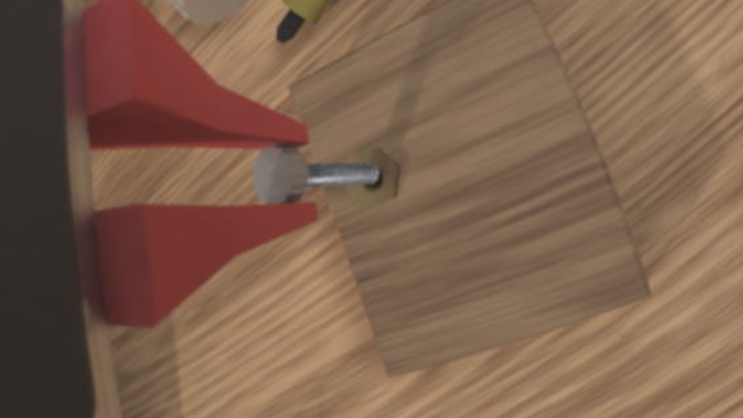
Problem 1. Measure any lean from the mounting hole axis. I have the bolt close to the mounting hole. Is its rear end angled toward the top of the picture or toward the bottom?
Bottom

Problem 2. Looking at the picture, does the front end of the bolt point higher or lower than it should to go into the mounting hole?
higher

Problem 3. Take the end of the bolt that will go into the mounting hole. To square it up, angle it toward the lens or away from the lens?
Away from the lens

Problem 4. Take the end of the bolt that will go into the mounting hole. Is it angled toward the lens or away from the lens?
Toward the lens

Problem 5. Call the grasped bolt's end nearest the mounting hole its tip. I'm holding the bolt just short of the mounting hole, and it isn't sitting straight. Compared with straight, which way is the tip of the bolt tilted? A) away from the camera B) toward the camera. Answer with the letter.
B

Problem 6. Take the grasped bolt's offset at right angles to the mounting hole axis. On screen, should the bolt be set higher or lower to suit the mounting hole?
lower

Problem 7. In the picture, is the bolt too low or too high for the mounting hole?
It's too high in the picture.
